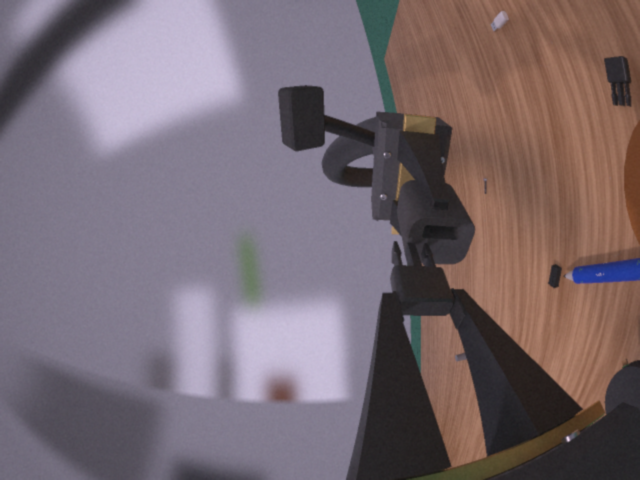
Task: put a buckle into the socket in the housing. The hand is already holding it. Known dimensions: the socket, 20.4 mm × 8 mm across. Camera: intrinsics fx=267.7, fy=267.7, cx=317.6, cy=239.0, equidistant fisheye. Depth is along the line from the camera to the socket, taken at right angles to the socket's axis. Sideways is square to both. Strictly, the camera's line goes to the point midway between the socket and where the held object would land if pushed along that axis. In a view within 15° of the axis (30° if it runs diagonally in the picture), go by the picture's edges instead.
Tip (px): (409, 248)
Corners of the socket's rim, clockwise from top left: (424, 224), (463, 227), (458, 240), (421, 238)
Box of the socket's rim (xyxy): [421, 224, 463, 240]
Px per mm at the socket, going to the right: 2.0
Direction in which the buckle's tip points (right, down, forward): [0.10, -0.56, 0.82]
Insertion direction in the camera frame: [0.13, -0.62, 0.77]
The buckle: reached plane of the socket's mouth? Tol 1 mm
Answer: No
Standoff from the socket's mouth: 3.7 mm
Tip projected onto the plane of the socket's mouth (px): (408, 243)
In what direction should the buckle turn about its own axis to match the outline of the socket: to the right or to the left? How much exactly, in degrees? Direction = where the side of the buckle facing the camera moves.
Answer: Left, 2°
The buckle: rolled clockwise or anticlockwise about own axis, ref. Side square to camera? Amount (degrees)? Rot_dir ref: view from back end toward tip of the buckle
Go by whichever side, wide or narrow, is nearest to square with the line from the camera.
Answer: Clockwise, 25°
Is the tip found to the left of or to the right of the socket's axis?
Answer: Left
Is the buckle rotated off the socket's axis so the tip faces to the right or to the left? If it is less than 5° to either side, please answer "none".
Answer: none
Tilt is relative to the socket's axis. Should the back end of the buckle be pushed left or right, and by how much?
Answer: Left, 3°
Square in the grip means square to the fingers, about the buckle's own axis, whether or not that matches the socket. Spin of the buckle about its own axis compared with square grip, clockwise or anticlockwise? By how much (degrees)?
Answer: 0°
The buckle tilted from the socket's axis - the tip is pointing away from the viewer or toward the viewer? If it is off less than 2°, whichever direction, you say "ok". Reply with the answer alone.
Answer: Away
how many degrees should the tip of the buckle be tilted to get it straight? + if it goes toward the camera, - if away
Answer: +3°
